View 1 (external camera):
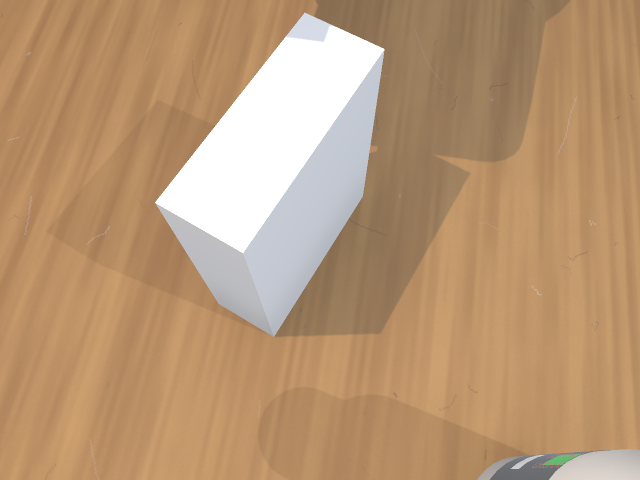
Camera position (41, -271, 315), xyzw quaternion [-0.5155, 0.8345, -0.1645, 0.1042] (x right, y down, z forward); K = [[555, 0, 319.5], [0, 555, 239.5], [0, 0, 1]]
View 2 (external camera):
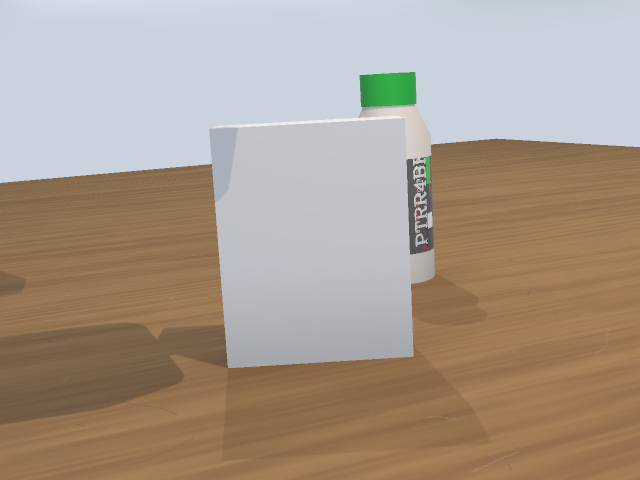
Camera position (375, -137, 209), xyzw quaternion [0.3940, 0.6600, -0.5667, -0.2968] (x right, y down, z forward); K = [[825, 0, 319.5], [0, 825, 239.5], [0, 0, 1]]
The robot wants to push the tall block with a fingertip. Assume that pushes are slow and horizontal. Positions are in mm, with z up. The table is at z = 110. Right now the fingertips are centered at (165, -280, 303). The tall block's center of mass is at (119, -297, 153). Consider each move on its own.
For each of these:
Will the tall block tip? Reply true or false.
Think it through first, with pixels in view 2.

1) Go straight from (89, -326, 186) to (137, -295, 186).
Center of mass: (313, 239)
Path: (287, 144) to (286, 155)
The push is 76 mm up, and the edge of the base is 13 mm past the center of mass.
Tipping takes table friction over about 0.2, and most tables have more.
Answer: true

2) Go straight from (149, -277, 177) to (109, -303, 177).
Center of mass: (313, 239)
Path: (313, 189) to (310, 174)
The push is 67 mm up, and the edge of the base is 13 mm past the center of mass.
Tipping takes table friction over about 0.2, and most tables have more.
Answer: true

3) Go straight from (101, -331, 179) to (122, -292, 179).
Center of mass: (313, 239)
Path: (259, 165) to (318, 172)
The push is 69 mm up, and the edge of the base is 15 mm past the center of mass.
Tipping takes table friction over about 0.2, and most tables have more.
Answer: true
